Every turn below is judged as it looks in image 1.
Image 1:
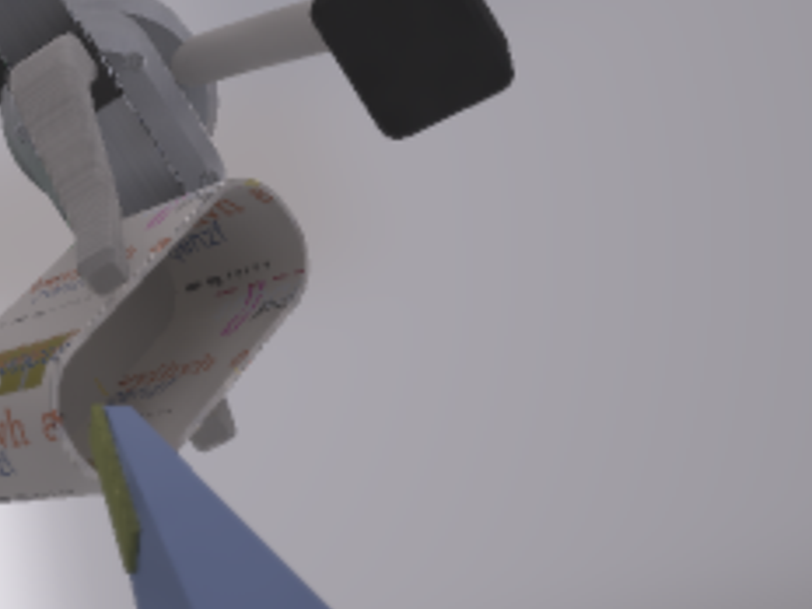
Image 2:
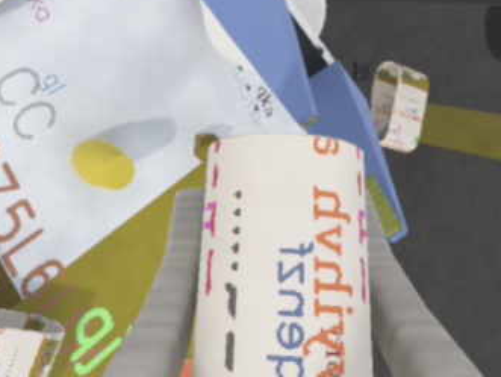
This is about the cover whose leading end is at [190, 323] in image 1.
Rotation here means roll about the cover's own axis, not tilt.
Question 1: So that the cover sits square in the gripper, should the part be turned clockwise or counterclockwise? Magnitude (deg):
0°
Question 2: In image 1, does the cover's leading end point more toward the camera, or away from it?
toward
